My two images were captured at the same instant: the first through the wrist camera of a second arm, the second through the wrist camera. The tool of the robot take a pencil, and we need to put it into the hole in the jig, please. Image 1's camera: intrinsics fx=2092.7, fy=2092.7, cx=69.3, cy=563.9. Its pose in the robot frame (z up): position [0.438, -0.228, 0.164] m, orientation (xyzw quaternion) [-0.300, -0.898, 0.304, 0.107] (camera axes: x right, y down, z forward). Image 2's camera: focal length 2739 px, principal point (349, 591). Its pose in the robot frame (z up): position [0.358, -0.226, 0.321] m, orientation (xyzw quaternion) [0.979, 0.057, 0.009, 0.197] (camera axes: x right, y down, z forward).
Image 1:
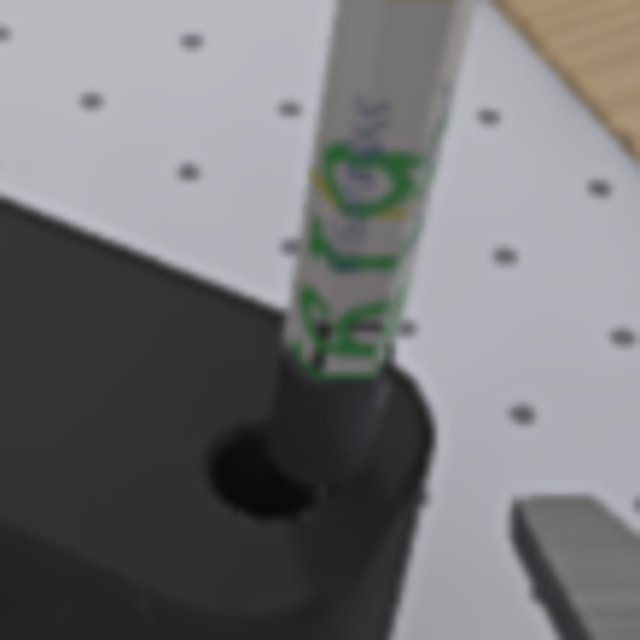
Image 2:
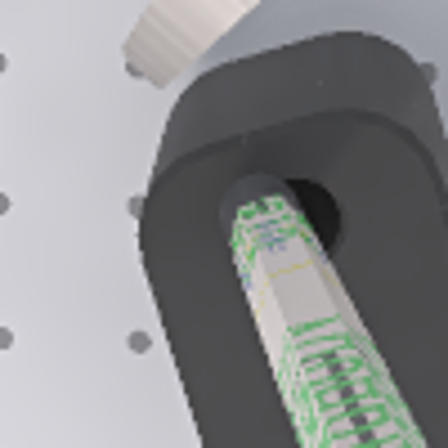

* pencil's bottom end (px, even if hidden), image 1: (318, 448)
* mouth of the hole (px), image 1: (269, 470)
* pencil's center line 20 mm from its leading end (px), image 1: (348, 295)
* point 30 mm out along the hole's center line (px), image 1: (308, 181)
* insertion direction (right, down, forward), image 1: [-0.01, 0.61, 0.79]
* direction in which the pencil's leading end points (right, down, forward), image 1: [0.00, 0.49, 0.87]
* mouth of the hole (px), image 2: (297, 222)
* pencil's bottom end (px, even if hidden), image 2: (258, 211)
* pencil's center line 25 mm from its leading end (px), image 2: (276, 252)
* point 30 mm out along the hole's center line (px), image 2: (290, 304)
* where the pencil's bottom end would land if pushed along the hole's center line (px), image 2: (258, 209)
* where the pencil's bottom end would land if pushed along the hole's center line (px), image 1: (317, 453)
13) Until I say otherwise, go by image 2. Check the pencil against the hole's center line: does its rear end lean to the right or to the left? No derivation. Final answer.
right
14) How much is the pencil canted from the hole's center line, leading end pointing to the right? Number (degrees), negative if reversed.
-6.1
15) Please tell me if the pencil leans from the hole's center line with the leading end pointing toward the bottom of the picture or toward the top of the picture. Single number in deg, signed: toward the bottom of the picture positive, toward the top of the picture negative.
+5.6
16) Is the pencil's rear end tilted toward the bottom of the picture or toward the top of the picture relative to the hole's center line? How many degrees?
up, 5.6 degrees
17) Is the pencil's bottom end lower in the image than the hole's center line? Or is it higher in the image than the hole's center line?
higher
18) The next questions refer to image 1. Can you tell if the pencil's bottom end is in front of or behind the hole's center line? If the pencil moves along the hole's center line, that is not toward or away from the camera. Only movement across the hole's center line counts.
behind
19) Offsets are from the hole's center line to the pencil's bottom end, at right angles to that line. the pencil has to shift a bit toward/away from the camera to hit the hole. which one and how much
toward, 2 mm
